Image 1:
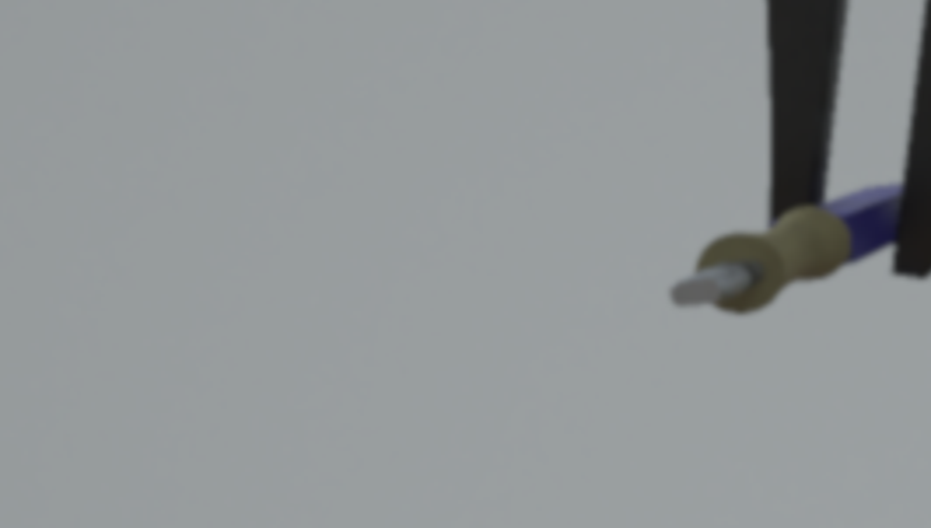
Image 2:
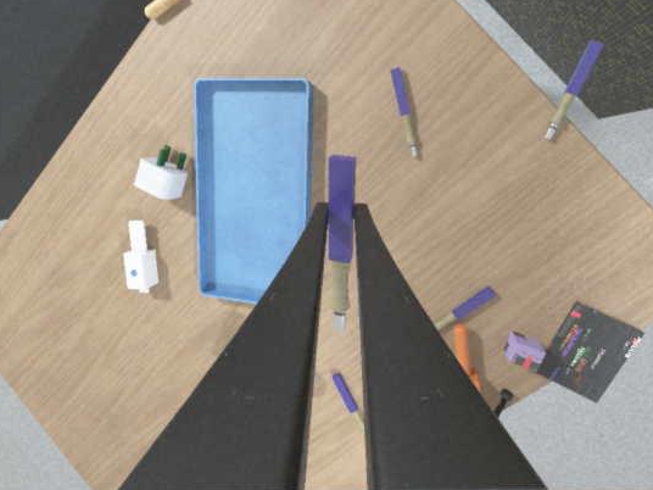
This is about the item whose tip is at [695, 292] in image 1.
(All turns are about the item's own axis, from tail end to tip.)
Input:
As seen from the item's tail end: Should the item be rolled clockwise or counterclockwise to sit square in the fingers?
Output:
counterclockwise

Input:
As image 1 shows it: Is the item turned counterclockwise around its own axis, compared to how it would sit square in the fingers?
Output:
yes

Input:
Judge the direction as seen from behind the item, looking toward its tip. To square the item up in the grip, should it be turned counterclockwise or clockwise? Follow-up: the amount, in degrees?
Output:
15.3° counterclockwise

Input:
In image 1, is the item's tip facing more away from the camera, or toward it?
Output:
toward
